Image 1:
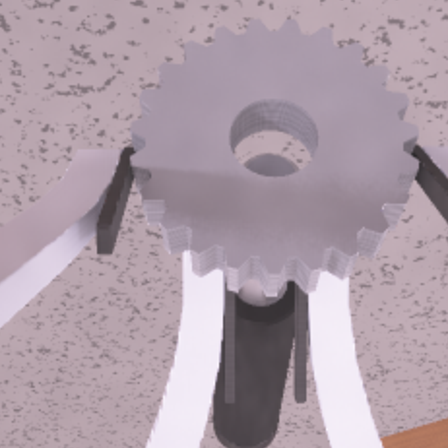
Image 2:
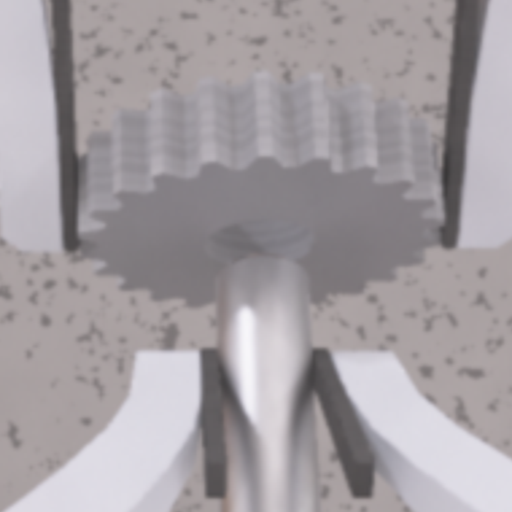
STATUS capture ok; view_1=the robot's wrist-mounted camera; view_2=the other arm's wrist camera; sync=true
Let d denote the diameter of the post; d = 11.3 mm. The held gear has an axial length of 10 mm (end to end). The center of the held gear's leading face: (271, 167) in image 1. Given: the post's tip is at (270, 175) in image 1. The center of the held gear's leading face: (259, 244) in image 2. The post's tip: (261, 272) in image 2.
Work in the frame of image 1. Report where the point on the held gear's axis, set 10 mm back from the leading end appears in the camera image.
(273, 138)
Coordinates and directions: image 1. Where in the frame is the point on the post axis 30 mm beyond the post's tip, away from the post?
(282, 54)
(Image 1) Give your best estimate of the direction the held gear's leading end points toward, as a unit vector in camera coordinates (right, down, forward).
[0.02, 0.44, 0.90]
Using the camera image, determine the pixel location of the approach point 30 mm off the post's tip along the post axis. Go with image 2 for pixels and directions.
(255, 82)
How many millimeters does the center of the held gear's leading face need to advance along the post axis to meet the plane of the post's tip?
3.6 mm
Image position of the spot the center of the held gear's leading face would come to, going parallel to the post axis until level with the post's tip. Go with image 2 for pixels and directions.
(260, 269)
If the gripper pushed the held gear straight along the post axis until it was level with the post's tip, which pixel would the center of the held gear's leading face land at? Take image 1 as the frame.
(269, 179)
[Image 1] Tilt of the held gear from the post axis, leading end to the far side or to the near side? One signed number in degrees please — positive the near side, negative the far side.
-9
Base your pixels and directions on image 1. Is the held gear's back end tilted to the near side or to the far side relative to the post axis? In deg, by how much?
Near side, 9 degrees
